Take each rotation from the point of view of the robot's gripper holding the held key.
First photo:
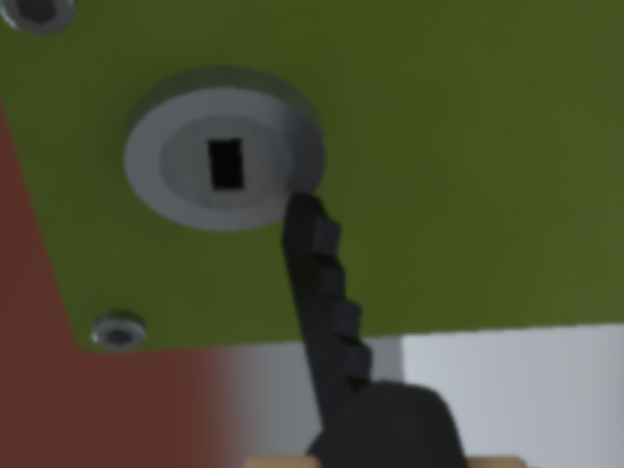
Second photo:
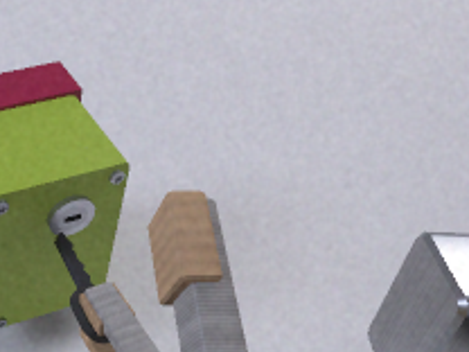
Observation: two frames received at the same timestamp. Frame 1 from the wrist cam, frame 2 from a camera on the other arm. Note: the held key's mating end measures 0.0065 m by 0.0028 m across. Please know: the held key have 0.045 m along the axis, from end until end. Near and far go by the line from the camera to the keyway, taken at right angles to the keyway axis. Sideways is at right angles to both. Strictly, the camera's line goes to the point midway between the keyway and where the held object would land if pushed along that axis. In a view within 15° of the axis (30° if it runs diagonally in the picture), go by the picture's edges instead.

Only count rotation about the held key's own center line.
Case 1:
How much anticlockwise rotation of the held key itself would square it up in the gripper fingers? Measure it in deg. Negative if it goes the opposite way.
+31
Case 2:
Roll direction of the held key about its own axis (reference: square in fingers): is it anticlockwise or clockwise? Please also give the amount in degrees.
Clockwise, 31 deg
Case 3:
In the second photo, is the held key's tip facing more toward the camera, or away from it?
Away
